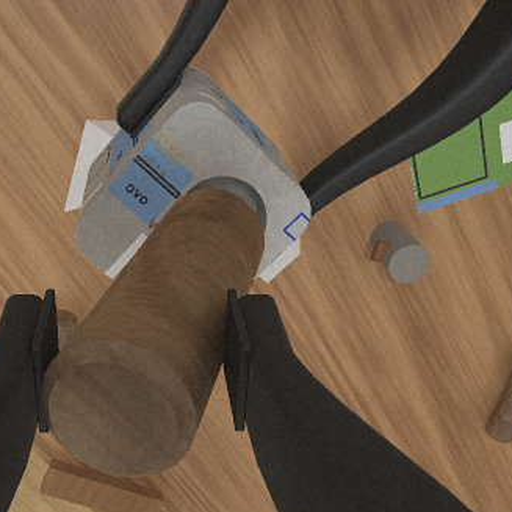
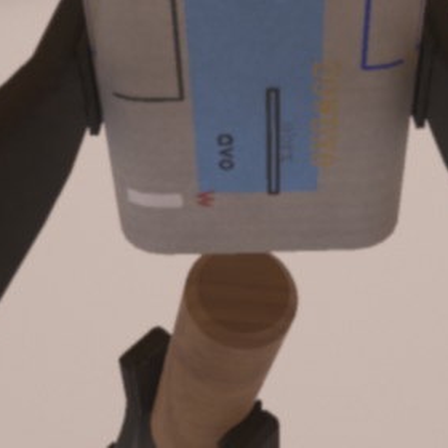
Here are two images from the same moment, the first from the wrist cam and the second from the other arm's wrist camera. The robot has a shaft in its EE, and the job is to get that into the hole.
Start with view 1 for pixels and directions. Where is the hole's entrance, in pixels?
[221, 221]
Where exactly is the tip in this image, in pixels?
[214, 237]
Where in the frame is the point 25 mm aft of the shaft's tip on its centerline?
[186, 287]
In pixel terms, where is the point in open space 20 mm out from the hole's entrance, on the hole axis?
[230, 253]
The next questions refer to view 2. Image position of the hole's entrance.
[284, 169]
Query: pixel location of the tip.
[243, 287]
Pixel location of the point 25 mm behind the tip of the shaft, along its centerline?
[222, 348]
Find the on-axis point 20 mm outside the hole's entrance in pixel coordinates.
[283, 254]
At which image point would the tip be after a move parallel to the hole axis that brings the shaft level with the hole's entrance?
[239, 177]
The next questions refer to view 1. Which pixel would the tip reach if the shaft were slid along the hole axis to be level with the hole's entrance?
[204, 196]
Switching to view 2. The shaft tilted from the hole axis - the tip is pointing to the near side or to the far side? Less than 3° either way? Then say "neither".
Near side
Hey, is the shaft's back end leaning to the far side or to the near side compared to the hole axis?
Far side
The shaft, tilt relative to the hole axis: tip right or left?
Right
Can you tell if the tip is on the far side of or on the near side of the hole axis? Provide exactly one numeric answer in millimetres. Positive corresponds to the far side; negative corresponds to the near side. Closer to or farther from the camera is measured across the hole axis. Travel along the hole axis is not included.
-2
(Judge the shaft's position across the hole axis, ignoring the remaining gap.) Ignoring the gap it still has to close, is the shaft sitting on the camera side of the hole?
Yes
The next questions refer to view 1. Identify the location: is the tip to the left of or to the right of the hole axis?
Left
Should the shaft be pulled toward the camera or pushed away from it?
pushed
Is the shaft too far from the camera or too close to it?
Too close to the camera, by 7 mm.
